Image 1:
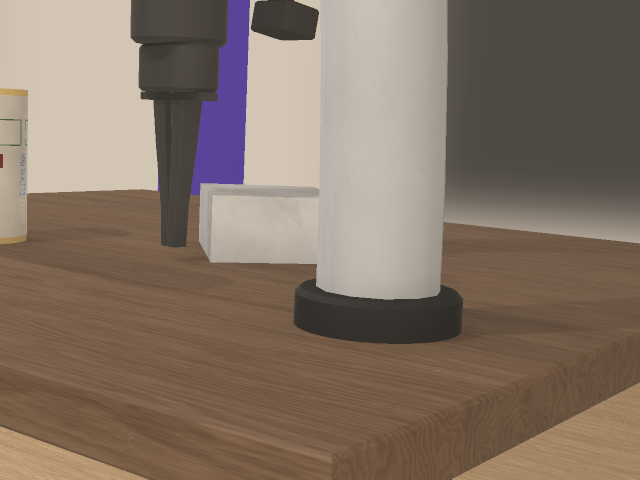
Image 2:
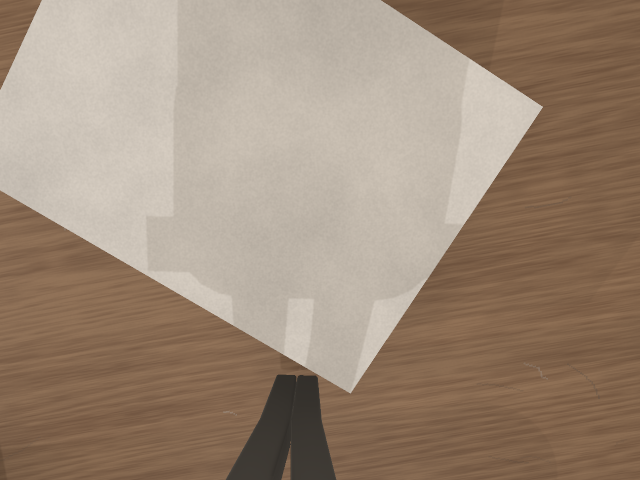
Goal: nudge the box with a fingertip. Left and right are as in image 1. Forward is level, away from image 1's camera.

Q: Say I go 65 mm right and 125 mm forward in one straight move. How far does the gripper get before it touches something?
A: About 27 mm
